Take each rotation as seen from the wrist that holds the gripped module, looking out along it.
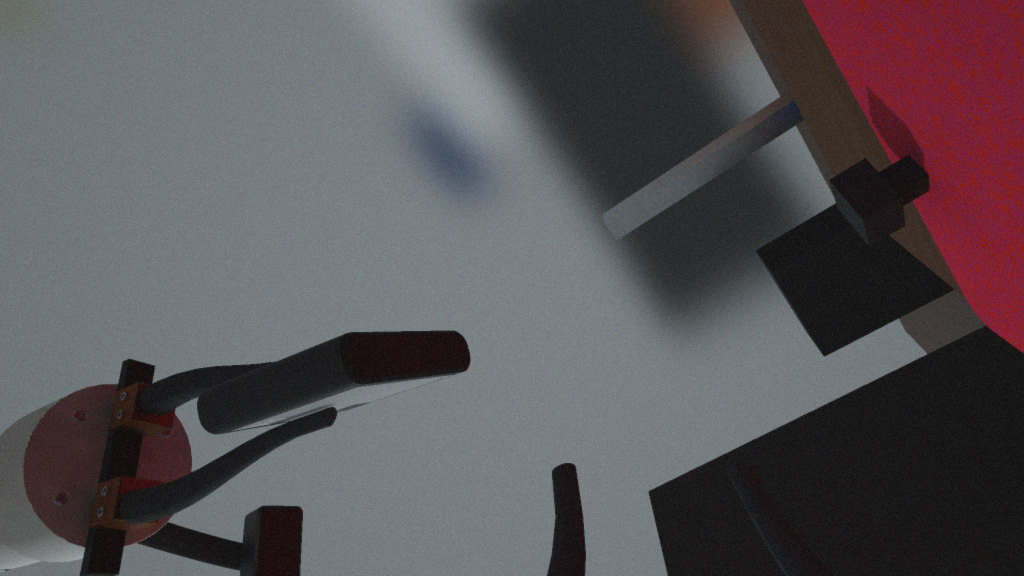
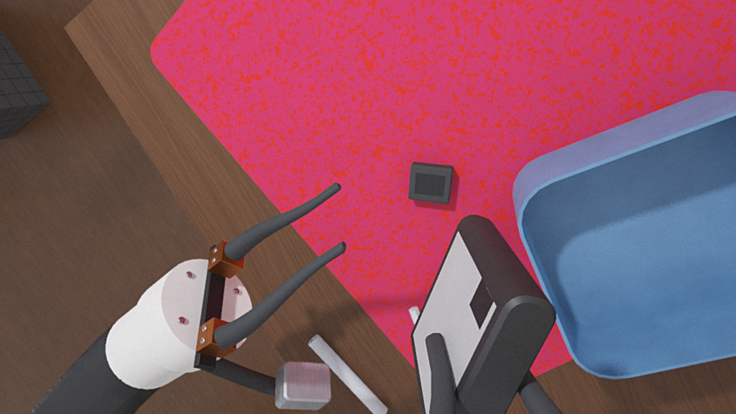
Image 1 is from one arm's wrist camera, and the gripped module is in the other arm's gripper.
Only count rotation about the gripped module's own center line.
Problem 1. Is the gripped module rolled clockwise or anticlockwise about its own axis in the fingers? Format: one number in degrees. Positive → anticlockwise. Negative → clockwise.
-19
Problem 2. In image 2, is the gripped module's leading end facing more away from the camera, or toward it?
Away
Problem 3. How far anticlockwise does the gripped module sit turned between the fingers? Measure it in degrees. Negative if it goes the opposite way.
-19
